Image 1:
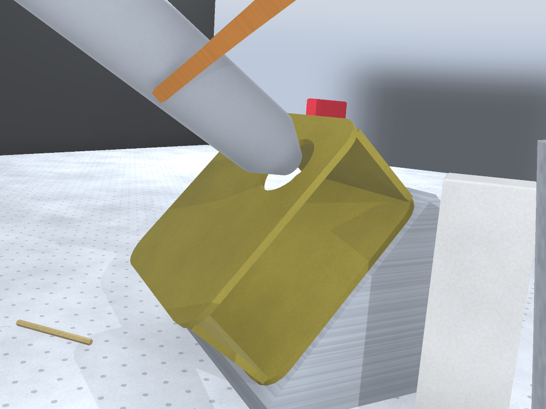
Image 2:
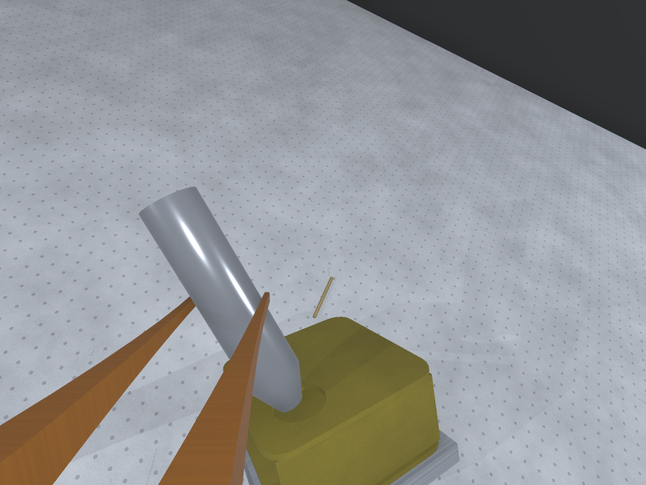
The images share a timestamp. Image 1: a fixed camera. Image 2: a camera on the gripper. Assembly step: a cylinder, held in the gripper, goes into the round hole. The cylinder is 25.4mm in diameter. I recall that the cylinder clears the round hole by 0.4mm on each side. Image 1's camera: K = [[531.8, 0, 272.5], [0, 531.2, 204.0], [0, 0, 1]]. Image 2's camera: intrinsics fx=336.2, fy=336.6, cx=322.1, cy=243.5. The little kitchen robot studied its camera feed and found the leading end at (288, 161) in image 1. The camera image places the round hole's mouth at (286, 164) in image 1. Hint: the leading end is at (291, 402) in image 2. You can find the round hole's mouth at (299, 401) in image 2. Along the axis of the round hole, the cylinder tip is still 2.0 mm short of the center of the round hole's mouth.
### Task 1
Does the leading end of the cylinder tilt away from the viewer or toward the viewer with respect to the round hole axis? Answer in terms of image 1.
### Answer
Away
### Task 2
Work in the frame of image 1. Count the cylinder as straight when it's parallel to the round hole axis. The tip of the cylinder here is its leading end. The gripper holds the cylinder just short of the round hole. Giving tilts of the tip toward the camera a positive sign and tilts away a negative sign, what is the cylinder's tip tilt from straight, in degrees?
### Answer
-17°
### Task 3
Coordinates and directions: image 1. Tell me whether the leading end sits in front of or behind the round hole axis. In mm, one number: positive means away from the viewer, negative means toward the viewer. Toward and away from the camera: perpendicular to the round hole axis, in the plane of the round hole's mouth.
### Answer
-3.7
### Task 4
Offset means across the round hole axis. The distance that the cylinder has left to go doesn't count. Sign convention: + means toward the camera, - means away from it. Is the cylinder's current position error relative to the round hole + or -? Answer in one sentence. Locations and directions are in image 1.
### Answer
The error is +.
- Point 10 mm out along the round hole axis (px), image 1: (270, 146)
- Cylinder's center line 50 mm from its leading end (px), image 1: (197, 85)
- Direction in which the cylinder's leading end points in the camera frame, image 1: [0.59, 0.42, 0.69]
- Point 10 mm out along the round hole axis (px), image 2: (295, 383)
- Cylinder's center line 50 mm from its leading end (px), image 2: (236, 312)
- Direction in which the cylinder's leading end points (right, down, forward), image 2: [0.47, 0.87, 0.14]
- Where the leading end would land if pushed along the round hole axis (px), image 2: (291, 406)
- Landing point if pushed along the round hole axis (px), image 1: (291, 164)
